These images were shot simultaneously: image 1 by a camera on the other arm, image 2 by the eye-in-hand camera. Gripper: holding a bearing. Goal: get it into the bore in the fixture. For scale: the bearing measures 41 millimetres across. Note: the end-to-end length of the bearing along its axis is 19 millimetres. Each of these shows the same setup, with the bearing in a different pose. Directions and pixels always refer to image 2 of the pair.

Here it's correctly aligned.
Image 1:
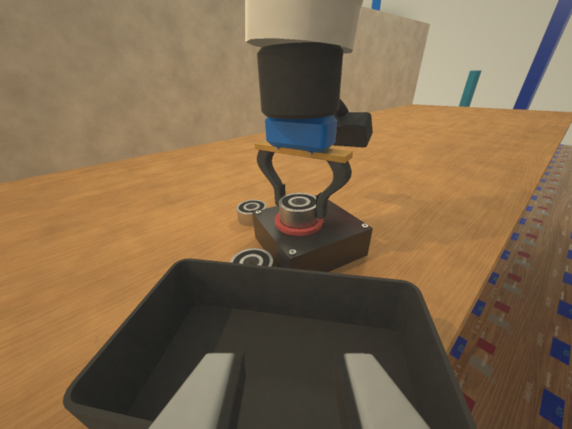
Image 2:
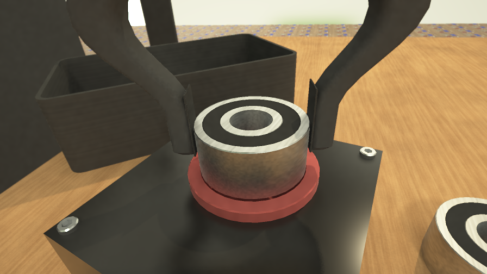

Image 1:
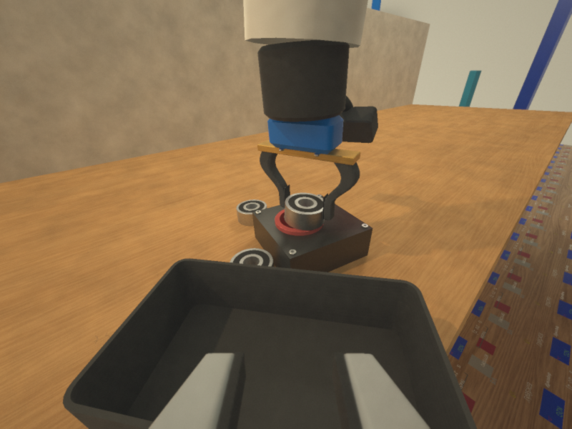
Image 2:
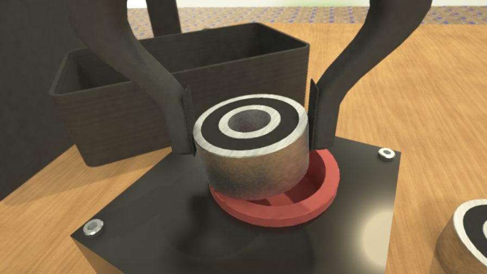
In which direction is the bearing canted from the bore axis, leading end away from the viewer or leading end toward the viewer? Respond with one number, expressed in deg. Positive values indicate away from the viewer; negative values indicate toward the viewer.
-1
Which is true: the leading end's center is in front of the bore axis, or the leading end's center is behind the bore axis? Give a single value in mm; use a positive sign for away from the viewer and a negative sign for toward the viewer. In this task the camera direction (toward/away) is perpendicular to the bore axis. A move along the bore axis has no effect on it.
0.3
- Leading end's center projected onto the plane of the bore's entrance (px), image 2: [255, 164]
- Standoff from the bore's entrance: 2.2 mm

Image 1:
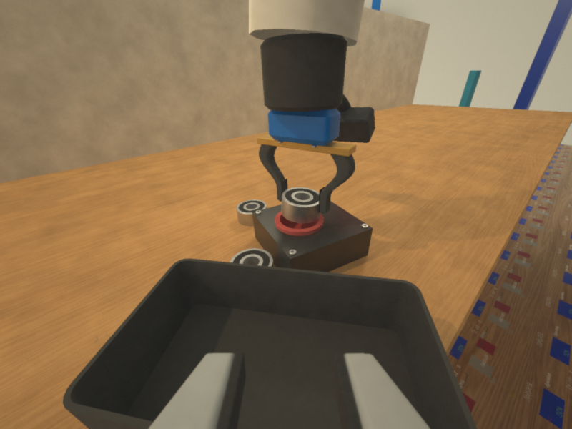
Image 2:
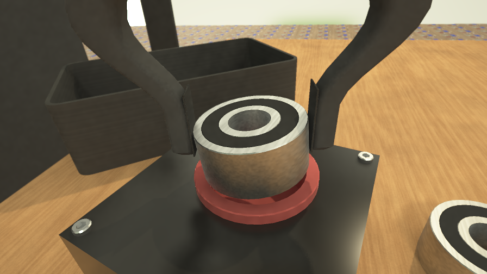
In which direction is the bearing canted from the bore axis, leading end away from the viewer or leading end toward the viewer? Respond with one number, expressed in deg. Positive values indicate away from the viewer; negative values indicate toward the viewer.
0
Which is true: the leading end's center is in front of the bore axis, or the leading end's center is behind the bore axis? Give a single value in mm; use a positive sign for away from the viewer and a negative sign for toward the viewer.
-3.1
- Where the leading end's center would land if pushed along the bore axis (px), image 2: [255, 172]
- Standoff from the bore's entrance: 5.8 mm

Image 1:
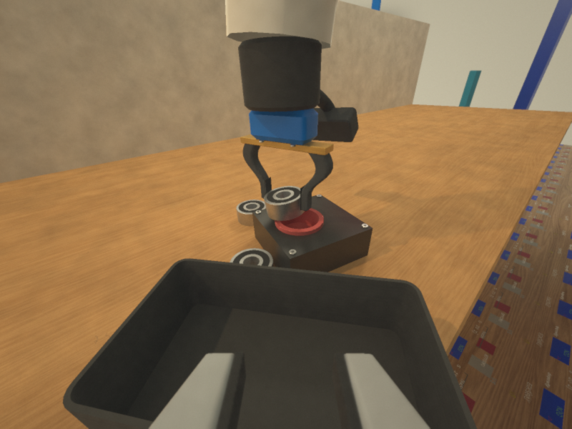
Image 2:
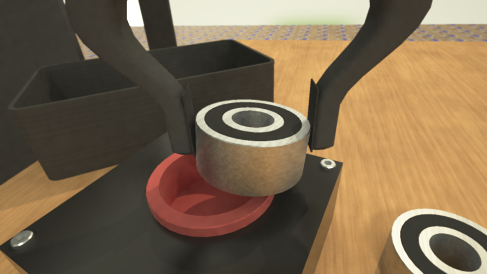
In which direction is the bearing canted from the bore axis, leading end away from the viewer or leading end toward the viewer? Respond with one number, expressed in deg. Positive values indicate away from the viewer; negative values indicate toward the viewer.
-4
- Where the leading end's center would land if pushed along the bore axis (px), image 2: [250, 172]
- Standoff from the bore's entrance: 5.5 mm

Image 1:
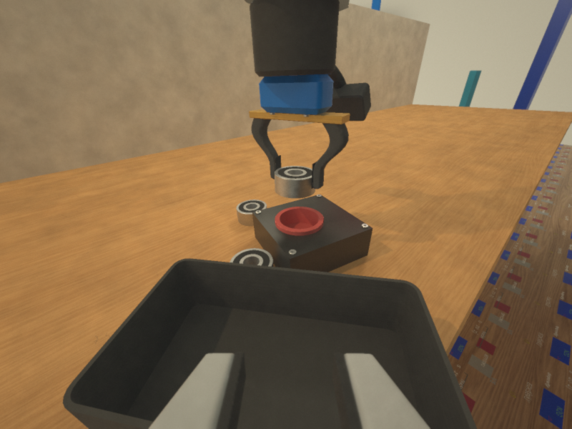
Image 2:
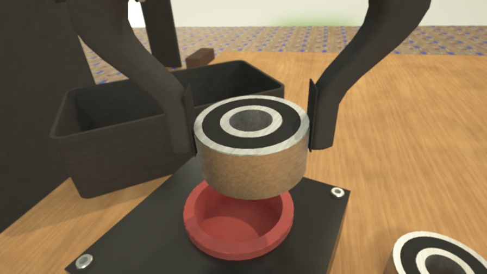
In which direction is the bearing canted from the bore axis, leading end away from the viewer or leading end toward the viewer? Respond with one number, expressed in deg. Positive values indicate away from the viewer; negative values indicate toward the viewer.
2
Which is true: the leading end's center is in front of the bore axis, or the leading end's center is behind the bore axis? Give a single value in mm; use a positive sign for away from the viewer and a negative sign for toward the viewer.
-5.0
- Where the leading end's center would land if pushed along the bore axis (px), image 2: [255, 211]
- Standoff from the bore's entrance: 28.6 mm
